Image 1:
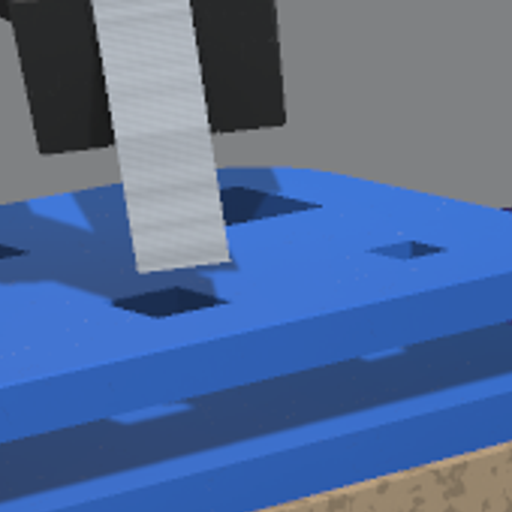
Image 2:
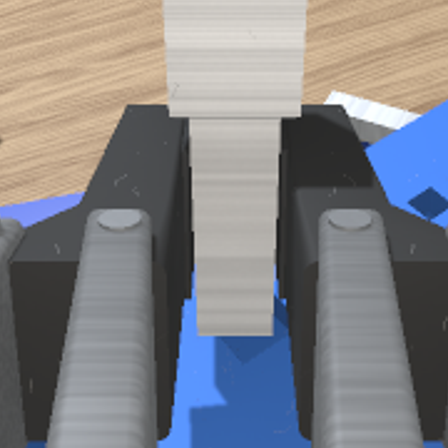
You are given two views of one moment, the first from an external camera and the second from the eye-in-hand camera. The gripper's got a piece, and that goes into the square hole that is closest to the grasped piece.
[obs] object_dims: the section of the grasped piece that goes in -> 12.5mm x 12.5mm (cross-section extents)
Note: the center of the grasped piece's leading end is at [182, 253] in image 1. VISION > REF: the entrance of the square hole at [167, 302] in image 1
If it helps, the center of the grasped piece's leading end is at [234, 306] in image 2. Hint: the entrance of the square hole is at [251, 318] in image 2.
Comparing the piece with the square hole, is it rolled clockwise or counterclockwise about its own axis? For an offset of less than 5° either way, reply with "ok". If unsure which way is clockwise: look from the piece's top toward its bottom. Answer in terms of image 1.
clockwise
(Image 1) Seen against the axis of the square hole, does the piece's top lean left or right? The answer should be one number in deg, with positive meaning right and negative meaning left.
-5
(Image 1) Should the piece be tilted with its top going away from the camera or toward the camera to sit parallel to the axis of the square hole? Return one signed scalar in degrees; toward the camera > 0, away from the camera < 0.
-4
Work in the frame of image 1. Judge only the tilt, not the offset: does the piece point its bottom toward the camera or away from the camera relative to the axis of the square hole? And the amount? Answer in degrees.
4° away
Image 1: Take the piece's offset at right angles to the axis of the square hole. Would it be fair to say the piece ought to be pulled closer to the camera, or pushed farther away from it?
pulled
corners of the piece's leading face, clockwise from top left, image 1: [135, 246], [225, 234], [229, 261], [138, 273]
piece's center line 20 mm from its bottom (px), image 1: [159, 111]
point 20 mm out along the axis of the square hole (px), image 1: [156, 157]
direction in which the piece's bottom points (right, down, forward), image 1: [0.07, 0.88, 0.47]
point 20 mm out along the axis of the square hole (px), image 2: [242, 246]
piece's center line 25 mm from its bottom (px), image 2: [234, 200]
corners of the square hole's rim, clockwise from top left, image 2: [201, 314], [259, 278], [302, 323], [243, 362]
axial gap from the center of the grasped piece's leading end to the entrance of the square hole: 6.2 mm
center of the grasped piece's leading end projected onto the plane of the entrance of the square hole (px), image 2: [237, 328]
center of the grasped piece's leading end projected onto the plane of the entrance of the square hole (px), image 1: [185, 298]
